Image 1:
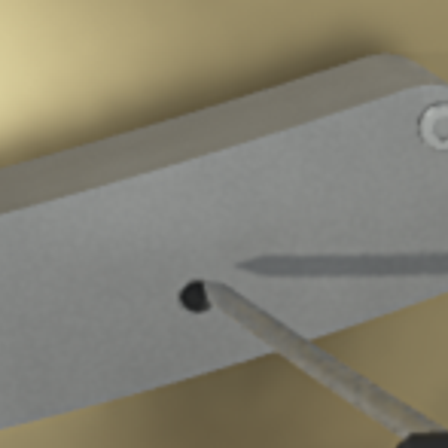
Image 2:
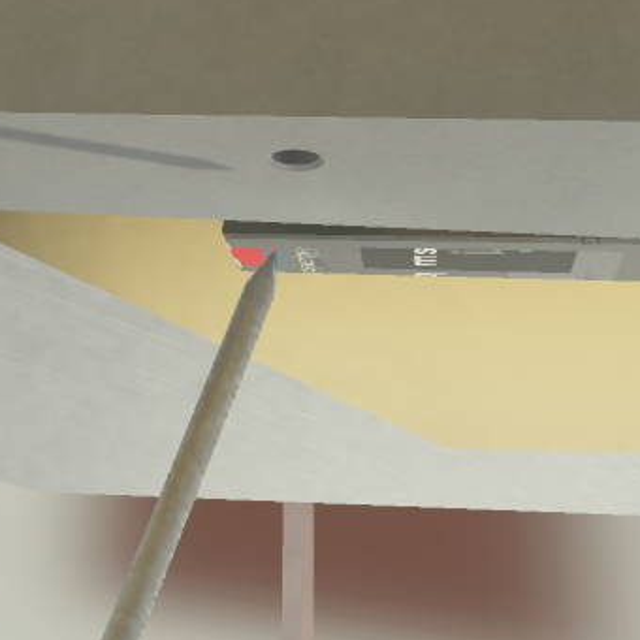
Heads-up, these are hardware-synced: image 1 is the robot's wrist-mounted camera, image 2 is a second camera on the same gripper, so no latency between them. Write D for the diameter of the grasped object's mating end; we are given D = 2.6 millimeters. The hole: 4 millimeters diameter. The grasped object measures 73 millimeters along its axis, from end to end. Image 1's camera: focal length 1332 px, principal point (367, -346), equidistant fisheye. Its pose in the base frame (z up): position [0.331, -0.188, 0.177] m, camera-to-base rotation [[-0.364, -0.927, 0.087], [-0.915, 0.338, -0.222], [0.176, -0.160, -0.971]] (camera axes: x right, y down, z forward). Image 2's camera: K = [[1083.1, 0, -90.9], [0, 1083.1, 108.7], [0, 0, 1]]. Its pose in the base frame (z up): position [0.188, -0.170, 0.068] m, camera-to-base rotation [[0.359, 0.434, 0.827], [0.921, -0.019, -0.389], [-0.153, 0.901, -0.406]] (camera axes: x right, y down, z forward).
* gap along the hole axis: 7.3 mm
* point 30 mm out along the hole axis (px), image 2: (292, 516)
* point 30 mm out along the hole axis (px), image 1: (216, 395)
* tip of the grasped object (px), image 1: (204, 283)
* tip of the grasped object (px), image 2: (275, 252)
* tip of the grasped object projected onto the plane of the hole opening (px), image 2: (276, 176)
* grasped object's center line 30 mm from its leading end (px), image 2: (146, 573)
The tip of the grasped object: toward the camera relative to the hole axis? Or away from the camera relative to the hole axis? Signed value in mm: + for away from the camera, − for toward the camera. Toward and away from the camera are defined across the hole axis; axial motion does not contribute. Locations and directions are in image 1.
-4.0
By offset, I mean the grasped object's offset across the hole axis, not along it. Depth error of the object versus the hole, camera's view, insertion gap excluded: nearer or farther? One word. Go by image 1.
nearer
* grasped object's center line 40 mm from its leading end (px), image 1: (391, 412)
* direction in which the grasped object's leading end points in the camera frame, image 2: [0.47, -0.80, 0.37]
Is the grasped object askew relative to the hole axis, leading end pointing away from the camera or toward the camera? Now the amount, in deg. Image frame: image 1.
toward, 3°
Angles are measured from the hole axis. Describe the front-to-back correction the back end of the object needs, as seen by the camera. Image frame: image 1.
Leaning toward the camera
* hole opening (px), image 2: (295, 160)
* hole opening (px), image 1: (198, 298)
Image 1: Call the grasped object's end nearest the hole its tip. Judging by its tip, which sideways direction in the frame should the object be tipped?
Right
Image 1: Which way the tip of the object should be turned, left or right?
It should be turned to the right.
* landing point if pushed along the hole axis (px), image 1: (200, 264)
